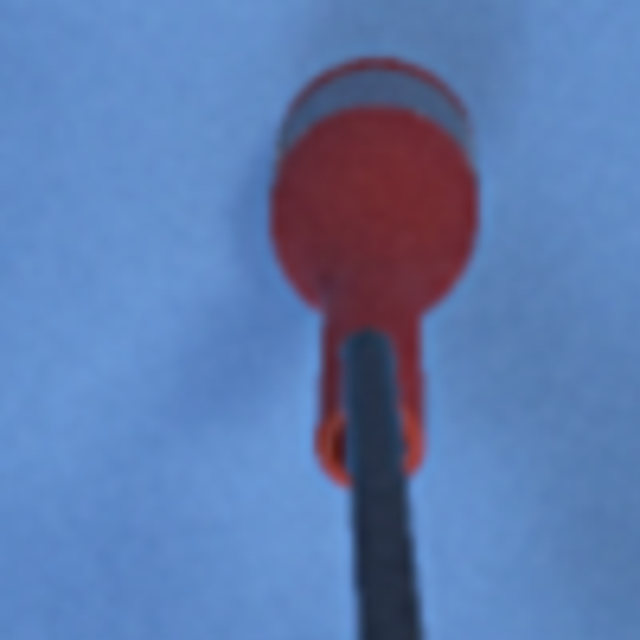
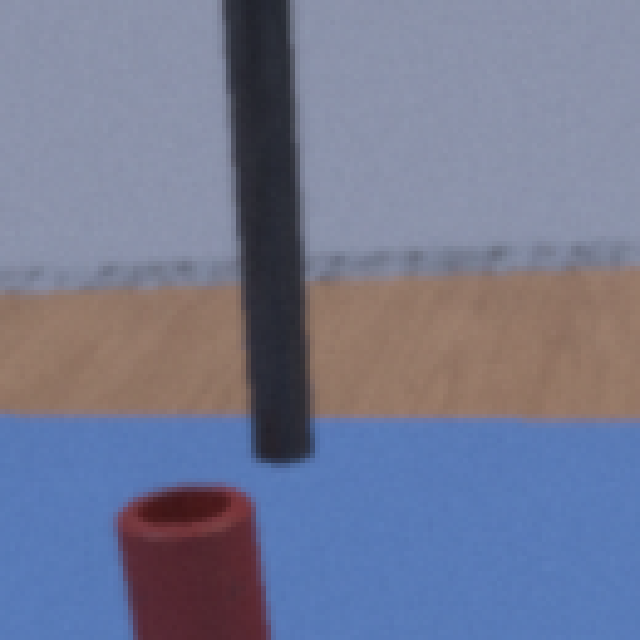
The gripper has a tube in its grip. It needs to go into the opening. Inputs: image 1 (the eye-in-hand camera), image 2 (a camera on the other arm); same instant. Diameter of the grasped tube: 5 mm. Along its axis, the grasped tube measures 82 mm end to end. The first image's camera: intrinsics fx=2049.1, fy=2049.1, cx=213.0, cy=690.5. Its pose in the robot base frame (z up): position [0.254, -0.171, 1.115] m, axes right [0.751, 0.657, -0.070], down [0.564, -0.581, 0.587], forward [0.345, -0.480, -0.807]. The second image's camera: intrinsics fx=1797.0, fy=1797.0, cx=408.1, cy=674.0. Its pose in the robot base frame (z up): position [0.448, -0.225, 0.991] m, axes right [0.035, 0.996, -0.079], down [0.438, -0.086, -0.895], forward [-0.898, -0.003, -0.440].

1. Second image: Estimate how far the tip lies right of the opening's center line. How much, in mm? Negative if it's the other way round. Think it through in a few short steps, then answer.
Tip at (283, 453), opening at (184, 507)
Gap along the axis ≈ 1.0 mm
Pushed straight in, it lands at (284, 465)
Its miss has a component of 105.2 px right
Scale that way ≈ 12.95 px/mm
Offset = 105.2 / 12.95 = 8.1 mm
Answer: 8.1
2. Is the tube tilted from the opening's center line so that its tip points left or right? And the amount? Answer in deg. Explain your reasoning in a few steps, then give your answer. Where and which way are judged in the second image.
Tip at (283, 453)
30 mm back along its center line: (259, 56)
If it were straight, that would be at (237, 57)
The difference has a component of 21.9 px right
At about 13.96 px/mm, that's 21.9 / 13.96 = 1.6 mm
Its tail end leans asin(1.6 / 30) = 3° that way, so its tip points left
Answer: Left, 3 degrees
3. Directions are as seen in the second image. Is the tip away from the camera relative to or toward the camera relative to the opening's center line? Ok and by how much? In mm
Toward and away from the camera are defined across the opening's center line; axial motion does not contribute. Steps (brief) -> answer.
The second image: tip at (283, 453), opening at (184, 507)
The first image: tip at (367, 352), opening at (369, 448)
Let g be the gap along the axis, d the offset away from the second image's camera, and s the offset to the right in the second image
s ≈ 8.1 mm
In the second image it looks 3.1 mm out along the axis: 0.94 g + 0.34 d - 0.01 s = 3.1
In the first image it looks -0.4 mm across the axis (right is positive): -0.79 d + 0.61 s = -0.4
Solving: g = 0.9 mm, d = 6.8 mm
Answer: Away, 6.8 mm
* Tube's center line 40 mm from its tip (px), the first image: (385, 577)
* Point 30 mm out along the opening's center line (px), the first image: (366, 625)
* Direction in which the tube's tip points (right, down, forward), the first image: [0.03, -0.56, 0.83]
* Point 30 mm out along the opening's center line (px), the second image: (125, 96)
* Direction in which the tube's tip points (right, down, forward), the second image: [0.03, 0.89, 0.45]
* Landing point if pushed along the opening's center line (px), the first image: (367, 347)
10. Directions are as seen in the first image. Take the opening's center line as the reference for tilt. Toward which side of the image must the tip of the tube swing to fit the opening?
Right
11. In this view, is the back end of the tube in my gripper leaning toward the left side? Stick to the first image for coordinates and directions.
No
